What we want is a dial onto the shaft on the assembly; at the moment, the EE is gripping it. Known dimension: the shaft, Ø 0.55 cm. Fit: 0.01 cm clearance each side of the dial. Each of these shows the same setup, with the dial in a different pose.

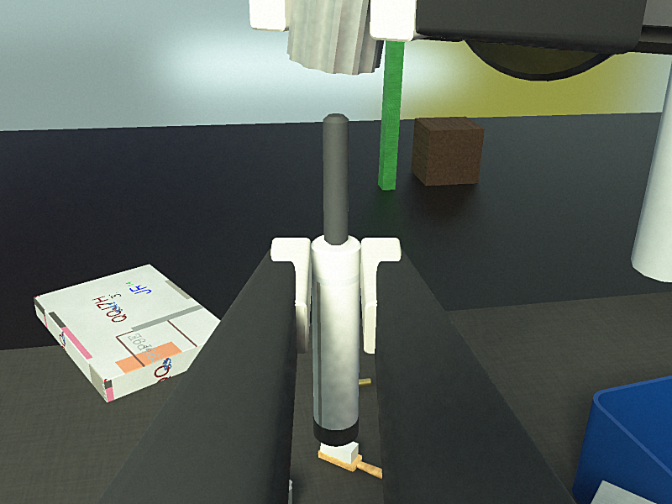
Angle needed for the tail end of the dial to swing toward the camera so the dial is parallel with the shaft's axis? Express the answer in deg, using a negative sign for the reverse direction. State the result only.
-7.3
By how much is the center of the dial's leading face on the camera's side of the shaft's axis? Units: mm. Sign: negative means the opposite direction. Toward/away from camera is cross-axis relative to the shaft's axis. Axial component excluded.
+1

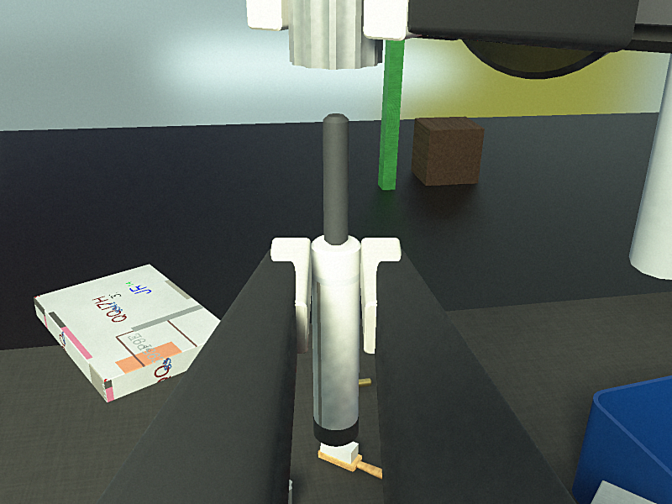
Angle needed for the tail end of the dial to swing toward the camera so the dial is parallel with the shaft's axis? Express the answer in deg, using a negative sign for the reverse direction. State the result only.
0.0
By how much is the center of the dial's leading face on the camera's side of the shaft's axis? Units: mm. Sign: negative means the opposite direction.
0

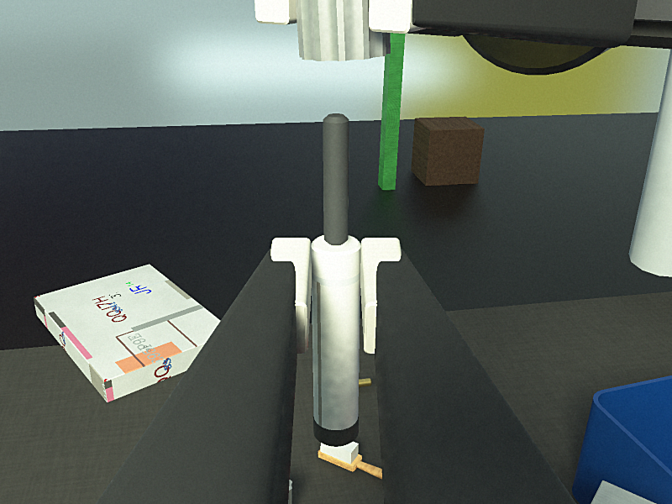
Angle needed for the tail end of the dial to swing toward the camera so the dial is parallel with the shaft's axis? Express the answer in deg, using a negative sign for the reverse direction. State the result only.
+1.7
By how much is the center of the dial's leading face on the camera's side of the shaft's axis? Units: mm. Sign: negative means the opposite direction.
-3

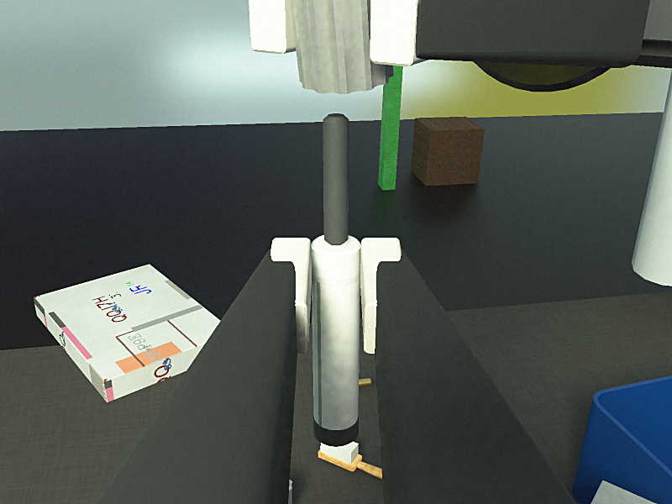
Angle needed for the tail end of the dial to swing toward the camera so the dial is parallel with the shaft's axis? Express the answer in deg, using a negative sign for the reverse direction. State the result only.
-8.0
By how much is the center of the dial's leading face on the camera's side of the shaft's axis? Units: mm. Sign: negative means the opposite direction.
+3

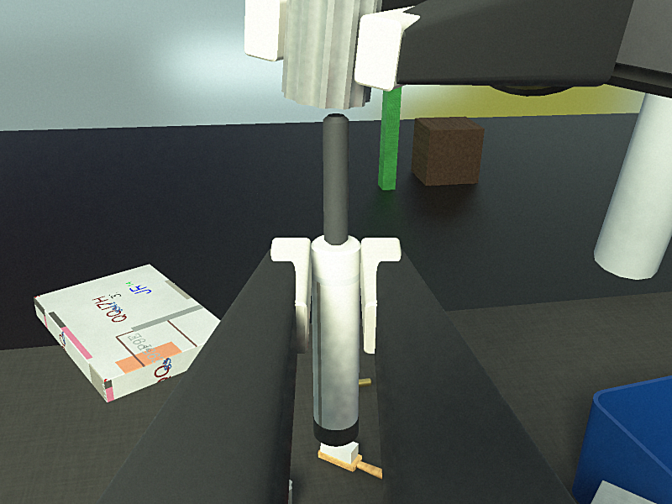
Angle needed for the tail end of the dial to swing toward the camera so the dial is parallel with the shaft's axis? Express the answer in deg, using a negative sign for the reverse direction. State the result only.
-3.9
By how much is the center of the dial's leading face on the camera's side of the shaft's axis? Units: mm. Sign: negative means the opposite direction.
-3

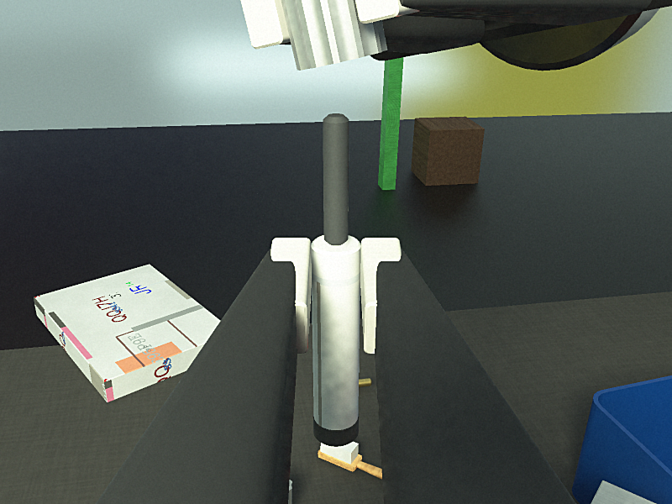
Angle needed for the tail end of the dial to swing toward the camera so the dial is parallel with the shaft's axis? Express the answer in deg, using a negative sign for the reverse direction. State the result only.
+6.8
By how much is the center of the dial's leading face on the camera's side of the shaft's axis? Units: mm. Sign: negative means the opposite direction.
-1

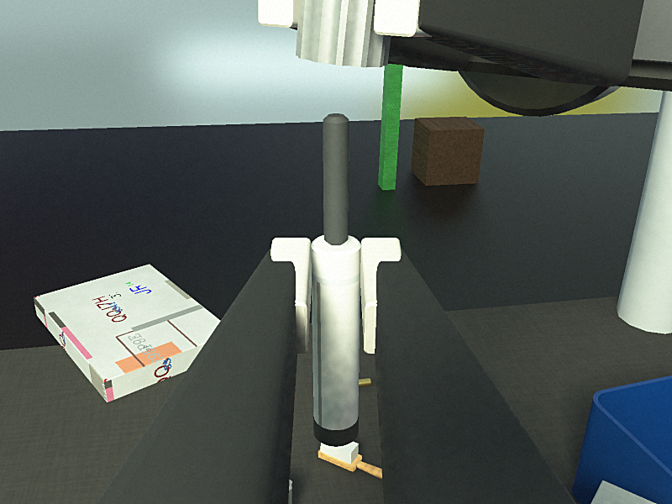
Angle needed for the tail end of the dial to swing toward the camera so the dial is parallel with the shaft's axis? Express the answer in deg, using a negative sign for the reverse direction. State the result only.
+2.6
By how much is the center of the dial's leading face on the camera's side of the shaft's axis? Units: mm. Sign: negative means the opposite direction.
-1

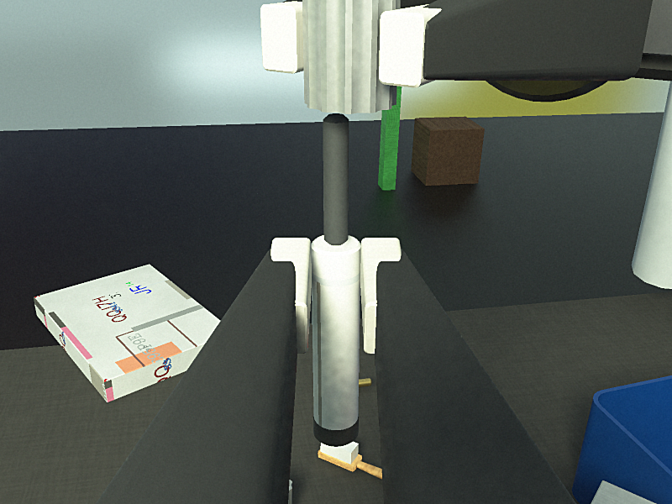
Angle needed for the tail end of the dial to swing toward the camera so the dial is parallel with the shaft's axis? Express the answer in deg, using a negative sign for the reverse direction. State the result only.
0.0
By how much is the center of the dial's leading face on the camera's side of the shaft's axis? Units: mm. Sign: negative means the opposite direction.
+2
